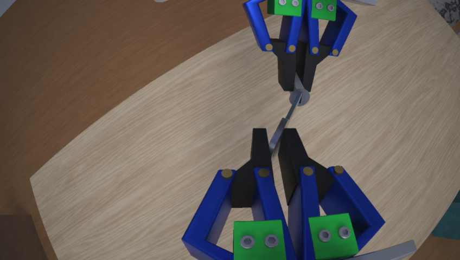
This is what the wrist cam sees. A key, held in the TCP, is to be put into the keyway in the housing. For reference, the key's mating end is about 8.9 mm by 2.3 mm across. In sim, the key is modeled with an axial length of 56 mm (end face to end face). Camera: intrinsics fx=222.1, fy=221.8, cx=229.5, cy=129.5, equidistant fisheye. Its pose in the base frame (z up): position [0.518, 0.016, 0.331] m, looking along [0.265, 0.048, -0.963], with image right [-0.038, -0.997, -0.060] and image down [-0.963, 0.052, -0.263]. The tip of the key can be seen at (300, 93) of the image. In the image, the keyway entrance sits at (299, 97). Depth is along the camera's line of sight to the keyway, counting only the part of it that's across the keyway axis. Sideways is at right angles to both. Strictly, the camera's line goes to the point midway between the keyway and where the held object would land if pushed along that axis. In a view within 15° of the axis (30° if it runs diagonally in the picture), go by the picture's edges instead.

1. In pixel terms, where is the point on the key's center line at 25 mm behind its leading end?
(288, 119)

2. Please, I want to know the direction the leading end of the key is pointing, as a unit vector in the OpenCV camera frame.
[0.49, -0.72, 0.49]

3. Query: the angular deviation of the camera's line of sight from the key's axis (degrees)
44

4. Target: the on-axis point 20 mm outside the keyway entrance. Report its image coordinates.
(307, 116)

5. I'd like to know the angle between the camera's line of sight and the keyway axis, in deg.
38

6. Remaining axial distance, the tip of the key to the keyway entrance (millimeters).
1.2 mm

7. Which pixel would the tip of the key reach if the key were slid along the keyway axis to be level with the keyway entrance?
(300, 92)

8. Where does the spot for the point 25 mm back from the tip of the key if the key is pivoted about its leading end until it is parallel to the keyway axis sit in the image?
(310, 117)

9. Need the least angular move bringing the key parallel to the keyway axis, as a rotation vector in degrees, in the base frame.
[16, 10, 26]

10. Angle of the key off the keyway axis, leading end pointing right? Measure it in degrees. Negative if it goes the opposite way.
32

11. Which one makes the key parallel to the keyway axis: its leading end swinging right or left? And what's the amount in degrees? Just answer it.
32 degrees left

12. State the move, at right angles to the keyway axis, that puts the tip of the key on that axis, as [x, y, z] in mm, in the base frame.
[-2.3, -0.2, -3.7]

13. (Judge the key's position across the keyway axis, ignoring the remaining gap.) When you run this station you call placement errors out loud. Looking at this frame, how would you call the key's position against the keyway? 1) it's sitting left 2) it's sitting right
2

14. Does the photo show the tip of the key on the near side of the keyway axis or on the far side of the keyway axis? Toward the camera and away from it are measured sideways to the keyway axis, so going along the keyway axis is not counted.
Near side

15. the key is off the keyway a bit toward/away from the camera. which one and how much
toward, 4.0 mm

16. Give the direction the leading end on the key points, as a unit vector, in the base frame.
[0.81, -0.50, -0.31]

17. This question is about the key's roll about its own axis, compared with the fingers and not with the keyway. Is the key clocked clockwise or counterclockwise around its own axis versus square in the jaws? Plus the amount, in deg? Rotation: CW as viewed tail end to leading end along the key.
3 degrees counterclockwise
